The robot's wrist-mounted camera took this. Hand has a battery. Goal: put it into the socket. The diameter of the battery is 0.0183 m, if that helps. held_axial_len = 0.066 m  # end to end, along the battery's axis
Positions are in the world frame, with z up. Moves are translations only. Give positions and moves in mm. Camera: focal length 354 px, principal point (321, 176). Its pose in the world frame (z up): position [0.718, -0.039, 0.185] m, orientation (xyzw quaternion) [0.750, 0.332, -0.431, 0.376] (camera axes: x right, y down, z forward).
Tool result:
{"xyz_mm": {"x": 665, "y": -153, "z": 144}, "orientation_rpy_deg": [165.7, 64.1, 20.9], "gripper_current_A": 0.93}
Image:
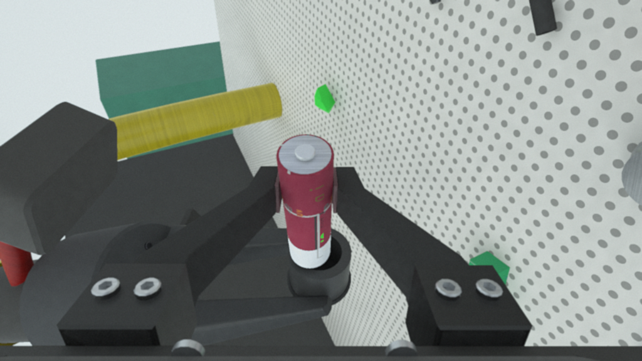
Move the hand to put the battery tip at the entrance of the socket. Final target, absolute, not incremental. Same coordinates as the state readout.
{"x": 667, "y": -156, "z": 139}
